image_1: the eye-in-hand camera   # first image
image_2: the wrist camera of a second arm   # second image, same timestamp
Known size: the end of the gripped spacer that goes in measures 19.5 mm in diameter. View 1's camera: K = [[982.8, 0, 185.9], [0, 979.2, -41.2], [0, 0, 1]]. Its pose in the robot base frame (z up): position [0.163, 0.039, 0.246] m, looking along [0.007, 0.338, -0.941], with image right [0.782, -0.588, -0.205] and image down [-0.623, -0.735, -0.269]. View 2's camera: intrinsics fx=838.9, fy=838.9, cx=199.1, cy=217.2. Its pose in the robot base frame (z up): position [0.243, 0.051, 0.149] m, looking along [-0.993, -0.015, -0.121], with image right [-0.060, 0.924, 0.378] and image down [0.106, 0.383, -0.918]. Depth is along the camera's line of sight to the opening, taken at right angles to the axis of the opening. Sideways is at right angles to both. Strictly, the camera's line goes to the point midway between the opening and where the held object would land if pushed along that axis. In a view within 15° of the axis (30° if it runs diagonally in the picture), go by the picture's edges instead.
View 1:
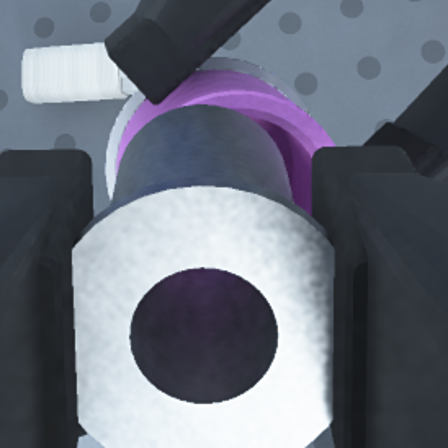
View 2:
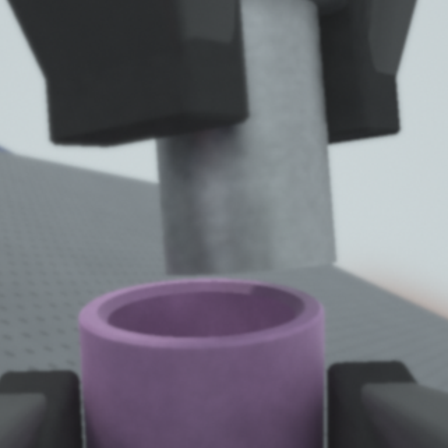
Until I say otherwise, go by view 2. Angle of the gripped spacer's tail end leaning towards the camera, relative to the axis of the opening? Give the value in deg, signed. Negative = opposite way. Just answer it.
-10
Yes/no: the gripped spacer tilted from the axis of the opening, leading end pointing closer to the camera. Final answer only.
Yes
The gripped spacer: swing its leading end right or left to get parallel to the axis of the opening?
Left
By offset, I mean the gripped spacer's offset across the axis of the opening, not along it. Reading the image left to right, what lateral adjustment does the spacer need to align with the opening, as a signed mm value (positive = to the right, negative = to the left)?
-5.7 mm
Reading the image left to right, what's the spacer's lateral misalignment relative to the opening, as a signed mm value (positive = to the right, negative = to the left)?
+5.7 mm
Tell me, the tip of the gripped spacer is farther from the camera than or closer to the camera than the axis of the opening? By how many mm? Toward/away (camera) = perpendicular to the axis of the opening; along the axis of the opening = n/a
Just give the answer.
Farther, 1.3 mm
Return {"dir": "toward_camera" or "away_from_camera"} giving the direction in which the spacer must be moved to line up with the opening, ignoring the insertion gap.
{"dir": "toward_camera"}
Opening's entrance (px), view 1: (237, 206)
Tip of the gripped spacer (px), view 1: (201, 186)
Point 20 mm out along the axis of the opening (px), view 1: (267, 260)
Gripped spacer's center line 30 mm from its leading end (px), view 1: (203, 329)
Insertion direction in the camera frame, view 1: [-0.09, -0.01, 1.00]
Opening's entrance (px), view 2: (201, 306)
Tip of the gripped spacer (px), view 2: (250, 267)
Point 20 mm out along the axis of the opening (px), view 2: (196, 128)
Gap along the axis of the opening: 4.0 mm
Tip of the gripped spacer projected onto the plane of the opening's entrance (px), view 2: (251, 302)
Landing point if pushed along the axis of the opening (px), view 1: (198, 178)
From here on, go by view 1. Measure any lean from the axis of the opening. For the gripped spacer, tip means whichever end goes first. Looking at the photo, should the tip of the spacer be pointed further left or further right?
It should be pointed further left.
